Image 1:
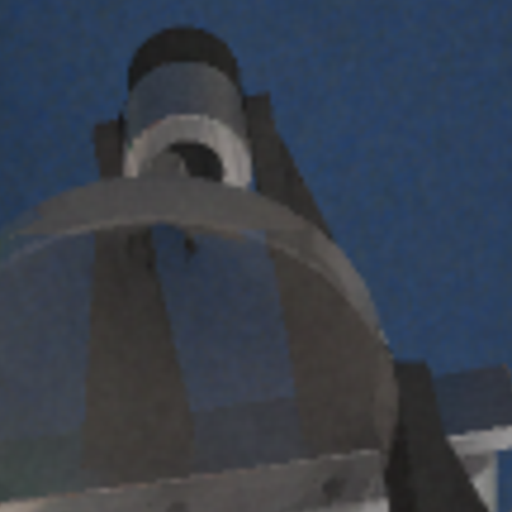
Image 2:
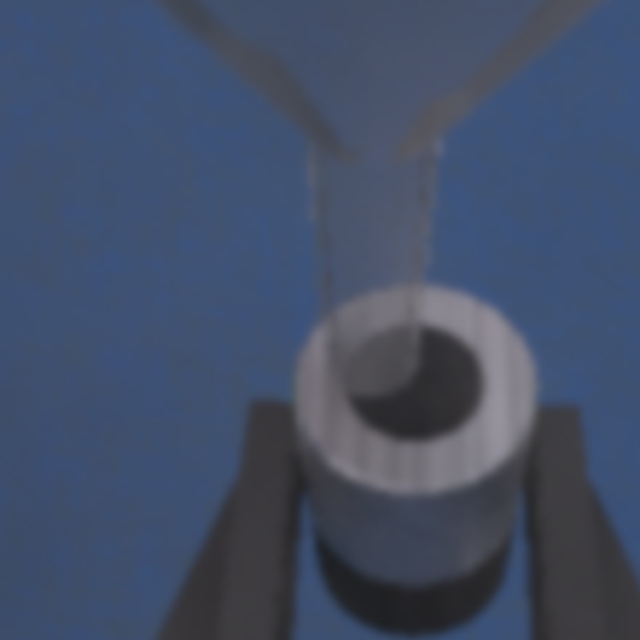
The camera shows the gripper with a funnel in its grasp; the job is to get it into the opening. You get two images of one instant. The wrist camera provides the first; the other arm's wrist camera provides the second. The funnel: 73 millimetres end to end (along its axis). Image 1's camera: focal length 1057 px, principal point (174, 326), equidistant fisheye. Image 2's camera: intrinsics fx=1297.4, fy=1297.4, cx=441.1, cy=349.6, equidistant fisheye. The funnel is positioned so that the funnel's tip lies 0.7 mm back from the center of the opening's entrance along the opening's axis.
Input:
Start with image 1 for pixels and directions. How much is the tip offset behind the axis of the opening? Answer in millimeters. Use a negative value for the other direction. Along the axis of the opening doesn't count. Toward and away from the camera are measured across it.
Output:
-0.9
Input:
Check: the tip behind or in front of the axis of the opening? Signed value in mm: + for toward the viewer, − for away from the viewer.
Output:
0.9
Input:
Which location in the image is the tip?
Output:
(162, 171)
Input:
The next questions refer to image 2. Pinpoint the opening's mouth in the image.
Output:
(414, 381)
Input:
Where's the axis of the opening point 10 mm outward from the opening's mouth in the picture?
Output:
(415, 319)
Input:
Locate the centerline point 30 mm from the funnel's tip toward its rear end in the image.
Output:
(373, 106)
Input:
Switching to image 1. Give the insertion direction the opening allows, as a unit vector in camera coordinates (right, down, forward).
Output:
[-0.01, -0.65, 0.76]
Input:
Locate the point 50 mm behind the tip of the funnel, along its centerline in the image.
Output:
(160, 327)
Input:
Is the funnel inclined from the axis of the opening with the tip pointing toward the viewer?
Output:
no
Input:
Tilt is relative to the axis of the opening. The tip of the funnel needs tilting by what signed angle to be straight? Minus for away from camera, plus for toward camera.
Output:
+8°
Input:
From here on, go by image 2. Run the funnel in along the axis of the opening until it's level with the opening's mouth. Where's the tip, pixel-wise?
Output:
(370, 365)
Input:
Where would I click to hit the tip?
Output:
(370, 361)
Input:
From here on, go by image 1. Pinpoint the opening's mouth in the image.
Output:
(187, 172)
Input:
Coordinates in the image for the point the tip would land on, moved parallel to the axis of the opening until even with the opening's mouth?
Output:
(162, 169)
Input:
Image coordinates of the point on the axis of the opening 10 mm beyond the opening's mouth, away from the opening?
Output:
(188, 204)
